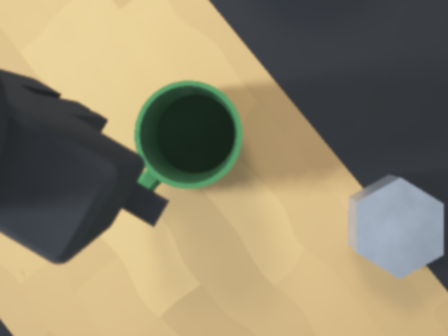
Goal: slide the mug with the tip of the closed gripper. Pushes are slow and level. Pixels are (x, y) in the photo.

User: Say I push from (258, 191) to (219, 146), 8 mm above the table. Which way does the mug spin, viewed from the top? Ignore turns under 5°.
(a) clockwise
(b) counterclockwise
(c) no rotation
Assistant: b
